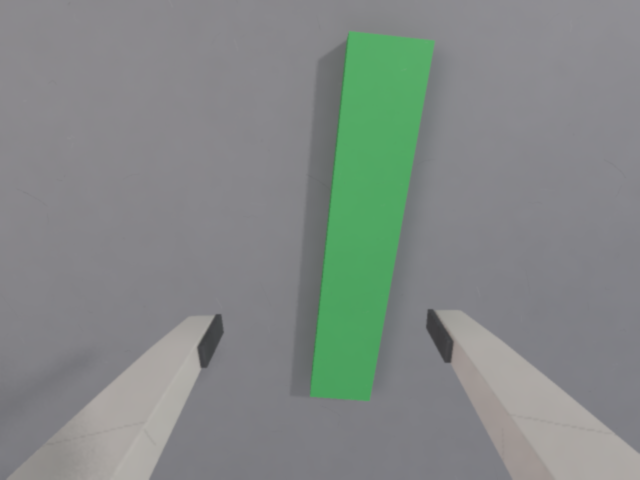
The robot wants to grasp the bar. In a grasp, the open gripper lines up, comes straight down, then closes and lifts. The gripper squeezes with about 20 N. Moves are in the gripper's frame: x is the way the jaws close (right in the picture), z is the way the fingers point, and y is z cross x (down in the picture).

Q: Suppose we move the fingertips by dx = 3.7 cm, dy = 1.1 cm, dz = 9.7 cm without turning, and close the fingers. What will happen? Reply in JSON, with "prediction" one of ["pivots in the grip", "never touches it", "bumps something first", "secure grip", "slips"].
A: {"prediction": "bumps something first"}

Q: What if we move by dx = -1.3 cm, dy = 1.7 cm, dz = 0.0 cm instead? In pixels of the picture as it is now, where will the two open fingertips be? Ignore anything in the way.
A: [189, 370] and [381, 366]

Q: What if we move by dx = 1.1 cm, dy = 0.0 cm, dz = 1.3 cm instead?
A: [266, 300] and [447, 296]

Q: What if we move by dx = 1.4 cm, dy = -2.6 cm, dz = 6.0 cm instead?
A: [284, 198] and [420, 195]

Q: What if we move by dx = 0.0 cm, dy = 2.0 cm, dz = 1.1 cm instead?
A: [238, 356] and [412, 352]

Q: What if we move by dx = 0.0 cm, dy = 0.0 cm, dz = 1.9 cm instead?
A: [237, 293] and [409, 289]

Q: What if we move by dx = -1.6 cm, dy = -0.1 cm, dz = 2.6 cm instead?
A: [201, 283] and [363, 279]

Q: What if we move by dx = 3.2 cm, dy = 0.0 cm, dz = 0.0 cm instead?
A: [328, 320] and [533, 315]

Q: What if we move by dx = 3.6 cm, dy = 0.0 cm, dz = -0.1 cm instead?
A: [342, 322] and [548, 317]
